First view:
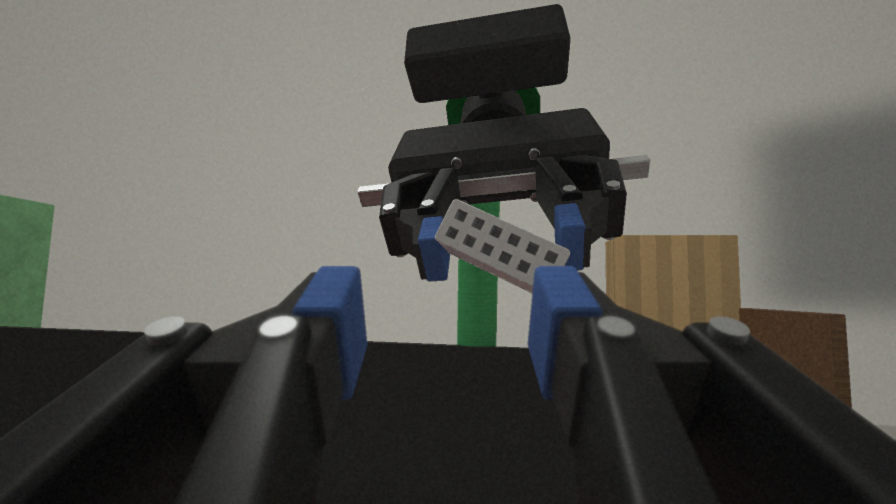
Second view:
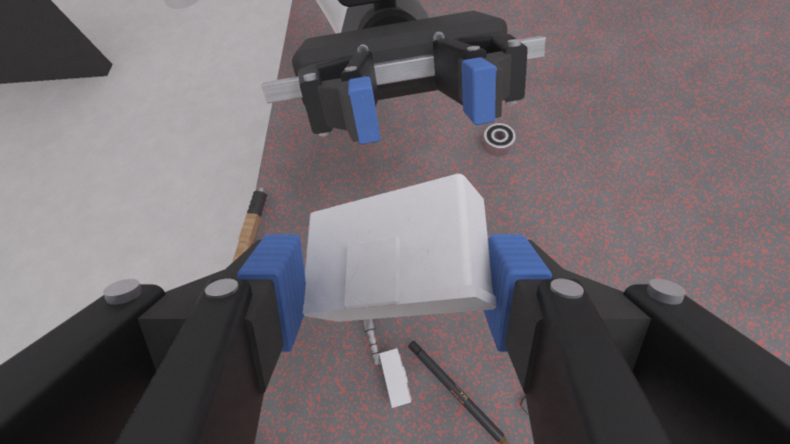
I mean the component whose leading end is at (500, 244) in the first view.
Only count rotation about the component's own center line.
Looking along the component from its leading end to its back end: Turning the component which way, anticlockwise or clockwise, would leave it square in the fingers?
anticlockwise
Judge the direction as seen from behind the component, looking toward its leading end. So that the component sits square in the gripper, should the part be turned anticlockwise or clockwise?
clockwise
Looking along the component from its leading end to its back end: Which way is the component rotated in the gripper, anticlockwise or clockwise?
clockwise
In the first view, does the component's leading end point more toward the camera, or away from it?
toward
